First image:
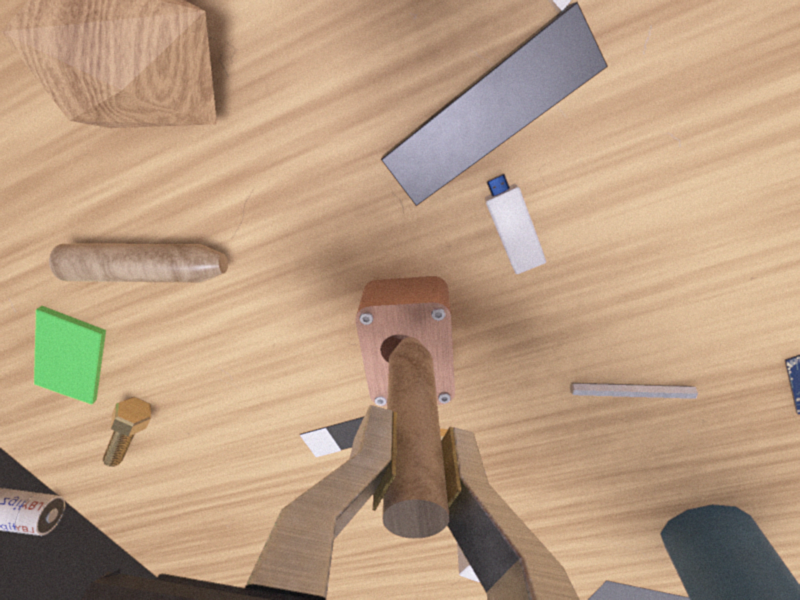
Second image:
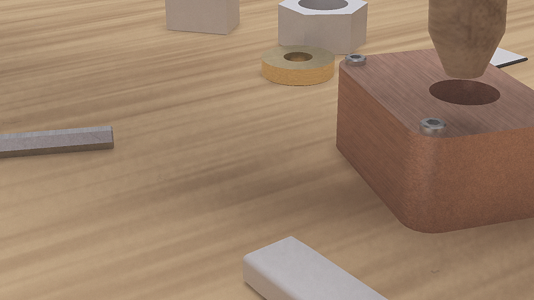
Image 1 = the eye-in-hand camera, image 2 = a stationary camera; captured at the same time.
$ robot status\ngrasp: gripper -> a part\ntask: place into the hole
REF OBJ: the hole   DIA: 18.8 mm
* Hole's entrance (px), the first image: [399, 350]
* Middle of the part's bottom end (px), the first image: [410, 345]
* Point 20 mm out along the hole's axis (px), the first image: [397, 378]
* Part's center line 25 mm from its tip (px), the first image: [411, 384]
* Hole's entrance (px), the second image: [464, 91]
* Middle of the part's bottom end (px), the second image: [464, 72]
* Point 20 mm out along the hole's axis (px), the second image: [472, 19]
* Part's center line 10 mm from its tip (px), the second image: [466, 34]
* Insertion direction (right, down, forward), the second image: [0.00, 0.90, 0.43]
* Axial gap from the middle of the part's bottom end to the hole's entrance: 9.6 mm
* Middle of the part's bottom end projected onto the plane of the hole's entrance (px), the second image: [460, 107]
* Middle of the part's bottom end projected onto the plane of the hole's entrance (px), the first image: [411, 333]
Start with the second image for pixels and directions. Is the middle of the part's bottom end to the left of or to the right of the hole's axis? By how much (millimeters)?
0.5 mm left
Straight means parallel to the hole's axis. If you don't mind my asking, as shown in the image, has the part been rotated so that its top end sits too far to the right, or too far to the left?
Its top end sits 3.4° too far to the left.
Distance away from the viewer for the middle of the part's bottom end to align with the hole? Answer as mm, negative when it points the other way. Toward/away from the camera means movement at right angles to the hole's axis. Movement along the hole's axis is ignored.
+11.4
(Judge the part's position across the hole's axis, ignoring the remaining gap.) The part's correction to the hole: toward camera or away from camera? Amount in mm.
Away from camera, 11.4 mm.
